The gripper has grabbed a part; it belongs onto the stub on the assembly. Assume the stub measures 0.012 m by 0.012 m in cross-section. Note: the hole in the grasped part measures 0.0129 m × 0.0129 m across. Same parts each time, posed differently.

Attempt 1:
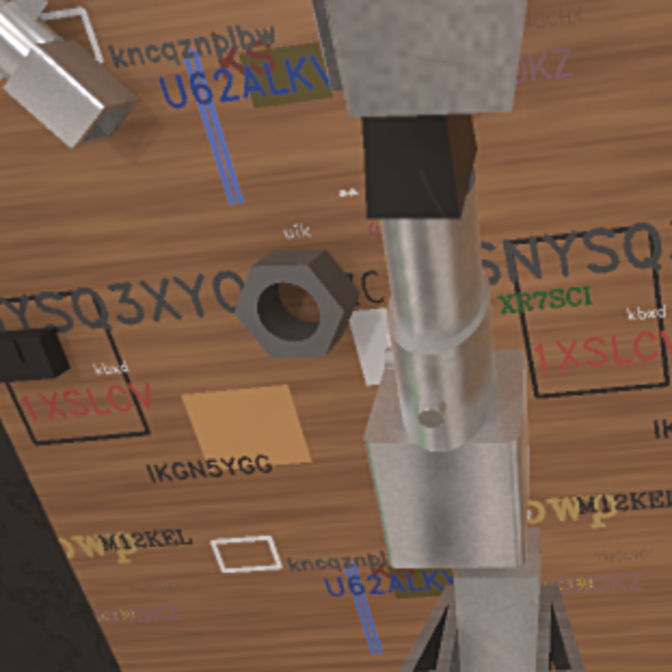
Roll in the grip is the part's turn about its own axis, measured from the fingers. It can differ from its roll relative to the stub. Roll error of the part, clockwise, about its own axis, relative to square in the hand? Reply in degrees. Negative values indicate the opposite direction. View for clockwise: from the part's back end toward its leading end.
19.5
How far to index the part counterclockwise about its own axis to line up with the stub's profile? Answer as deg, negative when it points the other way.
-0.5
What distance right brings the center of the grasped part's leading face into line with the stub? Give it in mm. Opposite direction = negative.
4.9
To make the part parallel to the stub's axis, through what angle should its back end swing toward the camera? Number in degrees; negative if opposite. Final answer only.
-13.1
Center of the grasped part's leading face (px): (463, 516)
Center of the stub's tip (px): (499, 551)

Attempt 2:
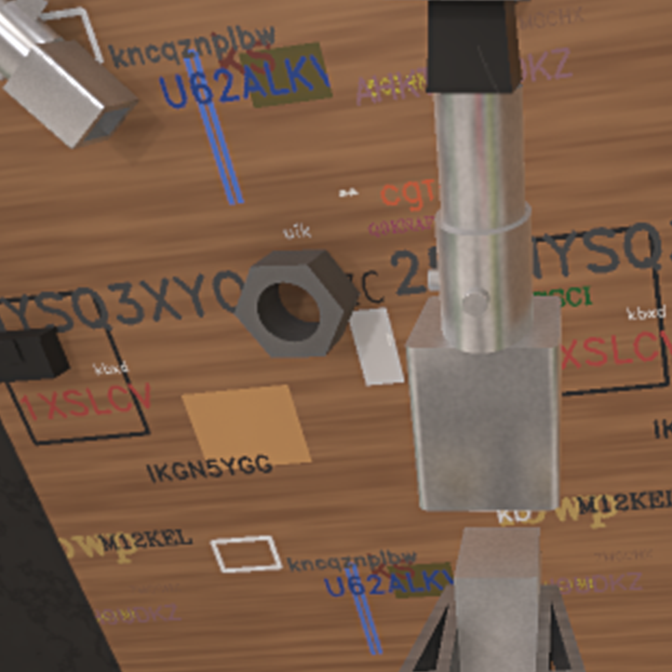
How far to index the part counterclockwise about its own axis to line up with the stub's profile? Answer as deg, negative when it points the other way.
0.0
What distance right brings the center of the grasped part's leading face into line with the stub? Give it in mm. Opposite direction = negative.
0.0
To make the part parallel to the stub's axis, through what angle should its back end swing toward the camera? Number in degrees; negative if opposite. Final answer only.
0.0
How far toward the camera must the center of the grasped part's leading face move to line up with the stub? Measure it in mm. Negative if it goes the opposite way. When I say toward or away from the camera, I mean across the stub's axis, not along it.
0.0
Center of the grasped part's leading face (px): (495, 473)
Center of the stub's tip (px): (499, 551)

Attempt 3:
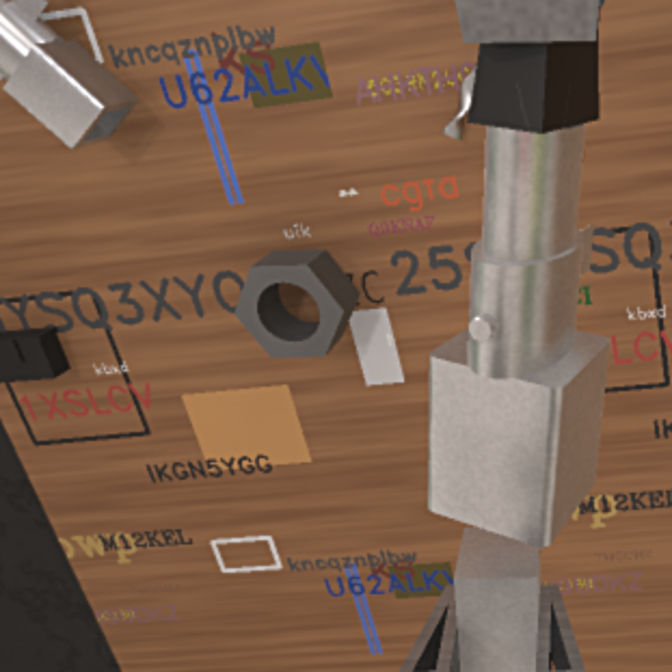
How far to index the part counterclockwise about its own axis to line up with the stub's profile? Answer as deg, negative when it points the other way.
22.5
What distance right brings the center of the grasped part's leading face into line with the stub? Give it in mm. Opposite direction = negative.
-2.6
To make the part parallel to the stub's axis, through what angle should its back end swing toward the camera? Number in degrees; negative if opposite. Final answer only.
-0.6
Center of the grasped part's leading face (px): (514, 495)
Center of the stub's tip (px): (499, 551)

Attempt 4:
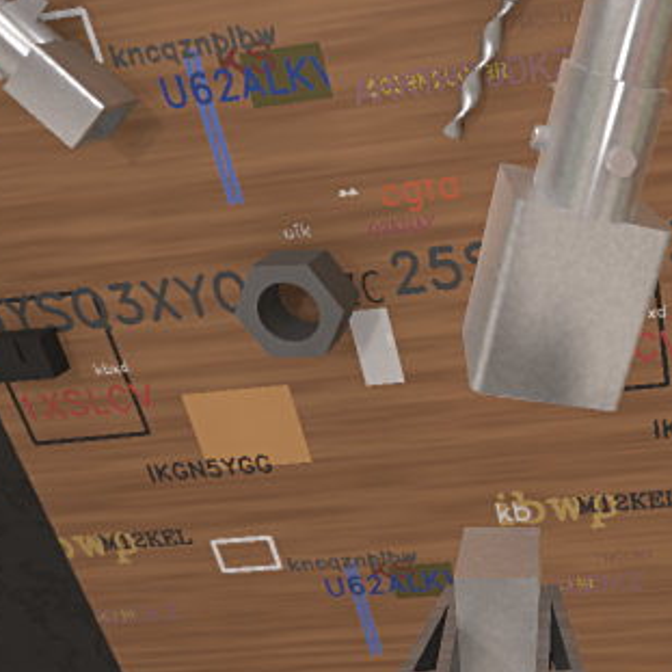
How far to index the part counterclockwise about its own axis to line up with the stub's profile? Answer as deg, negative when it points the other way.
-10.8
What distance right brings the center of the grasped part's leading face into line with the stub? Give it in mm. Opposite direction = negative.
-6.0
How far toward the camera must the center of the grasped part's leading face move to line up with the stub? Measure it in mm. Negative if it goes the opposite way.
-3.7
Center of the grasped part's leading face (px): (535, 369)
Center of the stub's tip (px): (499, 551)

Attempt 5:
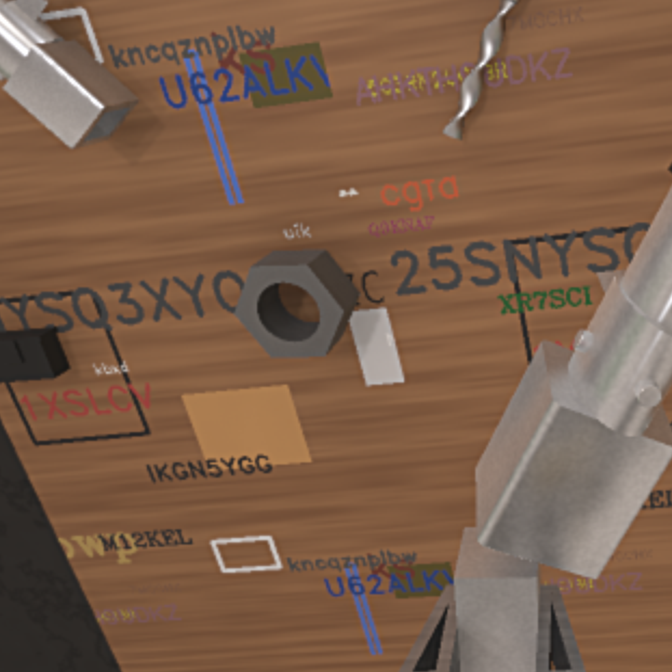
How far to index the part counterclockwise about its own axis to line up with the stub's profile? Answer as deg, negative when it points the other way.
-7.6
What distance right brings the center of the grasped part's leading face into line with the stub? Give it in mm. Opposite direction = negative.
-5.4
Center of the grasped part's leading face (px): (534, 521)
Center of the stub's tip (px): (499, 551)

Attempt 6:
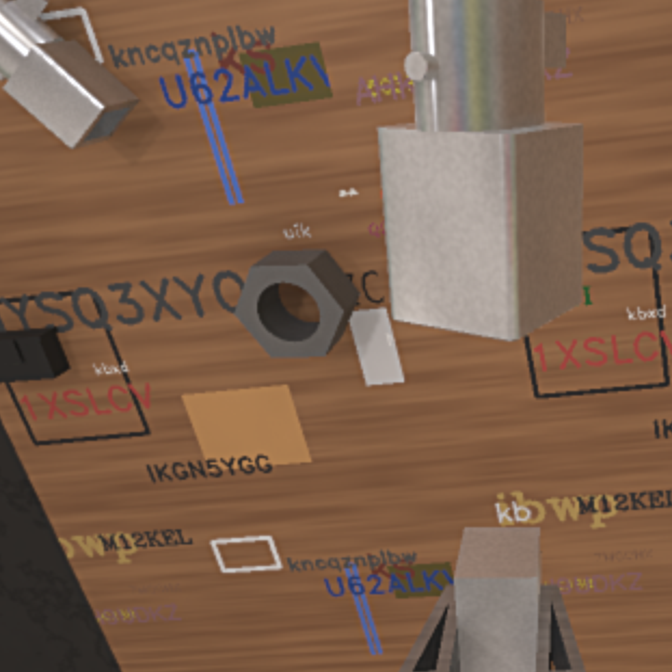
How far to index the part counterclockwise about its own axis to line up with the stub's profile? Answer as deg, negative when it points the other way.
27.0
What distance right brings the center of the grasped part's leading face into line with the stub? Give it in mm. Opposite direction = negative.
-0.3
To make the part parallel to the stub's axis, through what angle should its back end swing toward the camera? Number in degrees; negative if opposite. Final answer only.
3.5
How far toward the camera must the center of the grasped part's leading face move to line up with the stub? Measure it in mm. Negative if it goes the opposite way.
0.2
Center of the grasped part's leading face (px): (490, 311)
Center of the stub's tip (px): (499, 551)

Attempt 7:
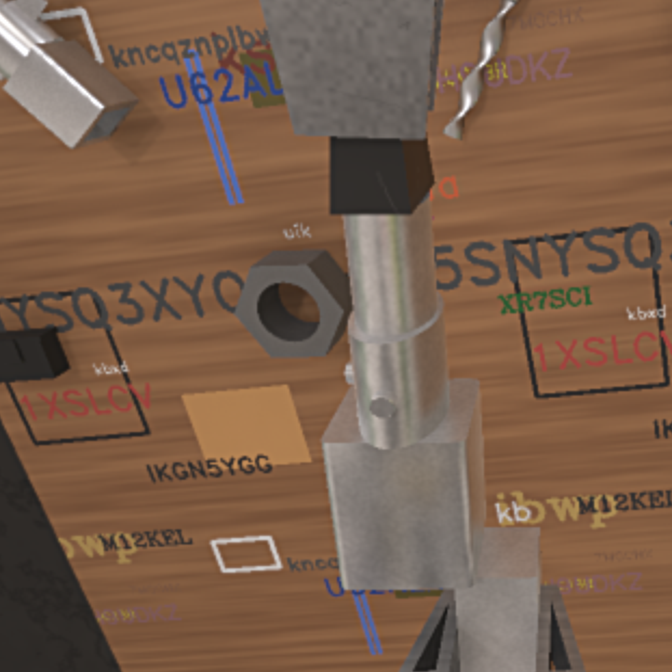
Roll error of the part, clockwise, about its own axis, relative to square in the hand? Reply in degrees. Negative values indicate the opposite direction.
6.0
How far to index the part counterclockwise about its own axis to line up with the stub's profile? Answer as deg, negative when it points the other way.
-0.6
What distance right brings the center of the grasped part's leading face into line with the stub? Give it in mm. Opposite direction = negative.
11.9
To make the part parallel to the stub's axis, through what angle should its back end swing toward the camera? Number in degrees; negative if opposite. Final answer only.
0.0
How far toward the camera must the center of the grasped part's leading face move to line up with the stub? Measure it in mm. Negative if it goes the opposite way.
2.7
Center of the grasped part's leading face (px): (418, 548)
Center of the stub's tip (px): (499, 551)

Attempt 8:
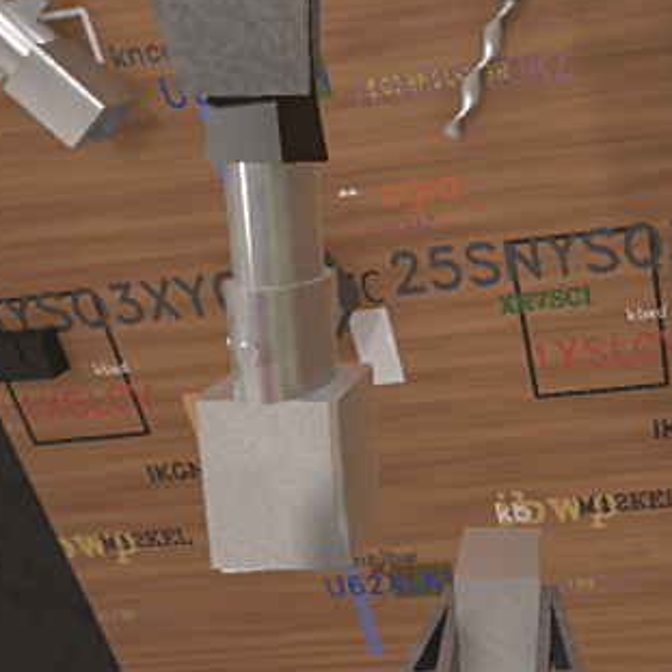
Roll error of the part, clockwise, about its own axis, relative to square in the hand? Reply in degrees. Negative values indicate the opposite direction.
14.3
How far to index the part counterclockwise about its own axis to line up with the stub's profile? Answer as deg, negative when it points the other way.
0.8
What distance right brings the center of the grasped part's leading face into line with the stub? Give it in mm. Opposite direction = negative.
27.9
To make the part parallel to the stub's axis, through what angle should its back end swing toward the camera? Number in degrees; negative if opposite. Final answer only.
9.3
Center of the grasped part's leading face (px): (302, 537)
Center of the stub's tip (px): (499, 551)
